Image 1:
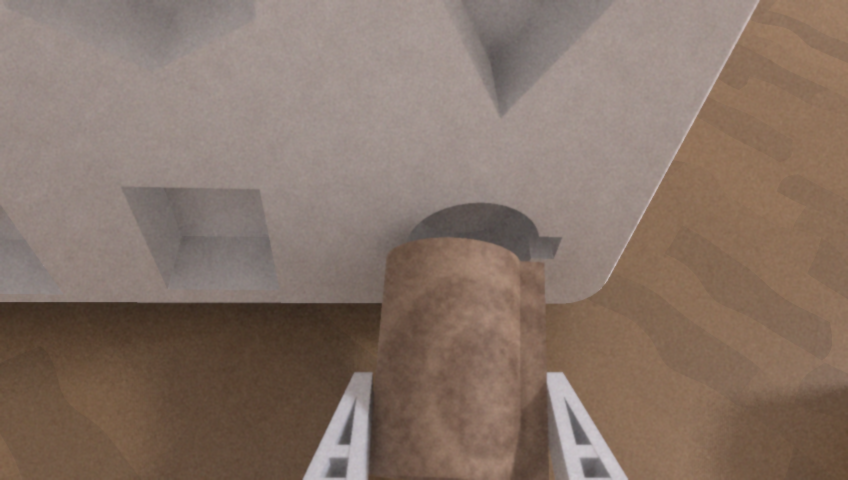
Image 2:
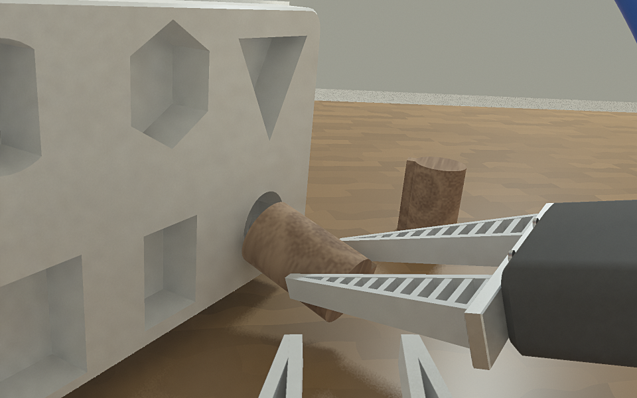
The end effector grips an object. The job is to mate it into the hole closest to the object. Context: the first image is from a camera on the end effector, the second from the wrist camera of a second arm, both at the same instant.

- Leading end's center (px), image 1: (452, 264)
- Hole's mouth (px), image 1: (472, 247)
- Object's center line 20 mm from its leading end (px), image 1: (449, 341)
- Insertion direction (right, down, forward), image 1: [-0.04, -0.78, 0.62]
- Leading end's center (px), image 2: (266, 232)
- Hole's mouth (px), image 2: (264, 225)
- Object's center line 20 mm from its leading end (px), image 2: (297, 254)
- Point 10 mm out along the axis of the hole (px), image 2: (281, 230)
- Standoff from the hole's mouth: 5.0 mm
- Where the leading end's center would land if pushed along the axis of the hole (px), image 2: (258, 229)
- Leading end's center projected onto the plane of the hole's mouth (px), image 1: (451, 248)

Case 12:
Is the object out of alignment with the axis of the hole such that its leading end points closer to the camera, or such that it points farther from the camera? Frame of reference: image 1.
Closer

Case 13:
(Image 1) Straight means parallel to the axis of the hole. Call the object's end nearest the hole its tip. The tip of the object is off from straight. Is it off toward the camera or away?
toward

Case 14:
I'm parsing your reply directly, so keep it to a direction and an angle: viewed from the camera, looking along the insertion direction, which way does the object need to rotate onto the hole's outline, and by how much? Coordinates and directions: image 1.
clockwise 4.4°

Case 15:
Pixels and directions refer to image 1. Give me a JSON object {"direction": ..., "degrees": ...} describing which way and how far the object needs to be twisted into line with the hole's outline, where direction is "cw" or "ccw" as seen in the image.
{"direction": "cw", "degrees": 4.4}

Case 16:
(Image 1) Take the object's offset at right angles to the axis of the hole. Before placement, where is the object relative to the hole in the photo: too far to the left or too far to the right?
It's too far to the left.

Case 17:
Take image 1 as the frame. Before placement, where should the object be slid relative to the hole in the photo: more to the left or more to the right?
It should be slid more to the right.

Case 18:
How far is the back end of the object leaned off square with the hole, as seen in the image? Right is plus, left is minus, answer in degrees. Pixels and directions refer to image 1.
-7.3°
